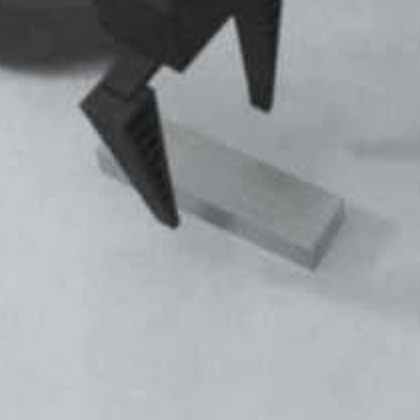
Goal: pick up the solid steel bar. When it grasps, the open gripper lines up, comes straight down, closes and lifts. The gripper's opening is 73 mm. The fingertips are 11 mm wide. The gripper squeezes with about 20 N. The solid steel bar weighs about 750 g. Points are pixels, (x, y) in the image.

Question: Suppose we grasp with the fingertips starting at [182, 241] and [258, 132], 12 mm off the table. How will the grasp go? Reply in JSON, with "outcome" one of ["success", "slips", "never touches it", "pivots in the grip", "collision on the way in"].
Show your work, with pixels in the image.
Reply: Way in: clear.
The fingers overlap it by 11 mm from their tips.
Width at the pads: 32 mm
Once gripped, the pads press on it head-on.
Weight: about 750 g
Center of mass: [220, 185], 1 mm horizontally from the middle of where it's gripped
The pads can hold that.
Answer: {"outcome": "success"}
